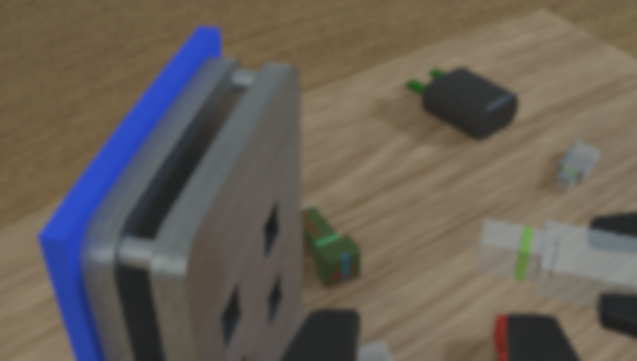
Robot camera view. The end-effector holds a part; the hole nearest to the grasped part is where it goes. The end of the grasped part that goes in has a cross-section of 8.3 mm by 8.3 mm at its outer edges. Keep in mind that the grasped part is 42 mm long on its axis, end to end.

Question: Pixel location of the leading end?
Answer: (479,245)

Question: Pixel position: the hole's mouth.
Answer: (271,230)

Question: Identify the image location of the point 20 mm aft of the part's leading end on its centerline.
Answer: (570,263)

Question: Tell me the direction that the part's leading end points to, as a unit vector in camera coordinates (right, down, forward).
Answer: [-0.98, -0.20, 0.07]

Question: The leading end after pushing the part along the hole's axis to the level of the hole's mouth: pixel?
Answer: (274,209)

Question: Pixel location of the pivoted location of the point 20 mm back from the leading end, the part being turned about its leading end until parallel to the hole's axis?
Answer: (571,263)

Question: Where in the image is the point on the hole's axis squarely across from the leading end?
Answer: (475,266)

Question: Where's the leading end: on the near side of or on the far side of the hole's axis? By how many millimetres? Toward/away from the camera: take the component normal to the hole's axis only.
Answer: Can't tell exactly from this view: somewhere between 5.0 mm to the near side and 7.0 mm to the far side. I'd look again from closer, or from another side.

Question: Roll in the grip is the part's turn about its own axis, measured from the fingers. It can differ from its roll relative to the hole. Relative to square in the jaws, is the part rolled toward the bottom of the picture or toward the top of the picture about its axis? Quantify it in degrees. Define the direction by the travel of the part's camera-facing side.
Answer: Hard to tell from this view: somewhere between 25° up and 11° down. I'd look again from closer, or from another side.

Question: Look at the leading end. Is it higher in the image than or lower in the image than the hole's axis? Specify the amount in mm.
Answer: 4.7 mm higher

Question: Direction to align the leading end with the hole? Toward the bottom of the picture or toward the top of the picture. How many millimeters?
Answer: 4.7 mm down

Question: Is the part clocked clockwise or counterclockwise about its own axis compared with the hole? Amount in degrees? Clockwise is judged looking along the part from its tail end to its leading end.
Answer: Hard to tell from this view: somewhere between 7° clockwise and 29° counterclockwise. A closer look or another angle would help.

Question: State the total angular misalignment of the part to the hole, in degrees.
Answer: 0
